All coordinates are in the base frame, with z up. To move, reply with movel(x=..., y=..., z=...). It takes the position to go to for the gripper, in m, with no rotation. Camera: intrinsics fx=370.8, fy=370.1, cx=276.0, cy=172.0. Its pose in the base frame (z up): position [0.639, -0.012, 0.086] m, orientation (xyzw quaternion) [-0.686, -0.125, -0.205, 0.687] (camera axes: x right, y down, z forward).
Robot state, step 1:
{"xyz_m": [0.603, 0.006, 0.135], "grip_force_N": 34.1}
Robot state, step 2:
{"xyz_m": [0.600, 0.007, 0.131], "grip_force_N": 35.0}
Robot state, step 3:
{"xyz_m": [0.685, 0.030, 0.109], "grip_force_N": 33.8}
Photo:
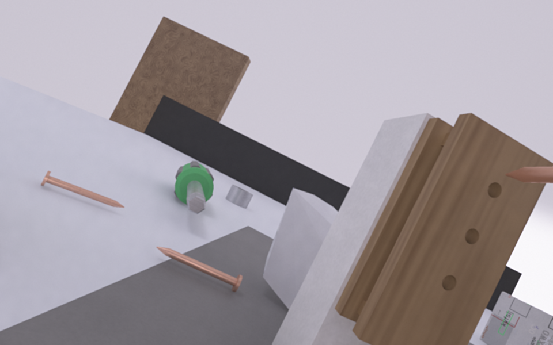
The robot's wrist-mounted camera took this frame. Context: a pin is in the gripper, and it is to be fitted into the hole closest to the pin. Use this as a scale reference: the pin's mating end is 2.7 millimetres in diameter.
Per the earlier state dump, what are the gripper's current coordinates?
[0.685, 0.030, 0.109]

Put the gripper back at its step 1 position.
movel(x=0.603, y=0.006, z=0.135)
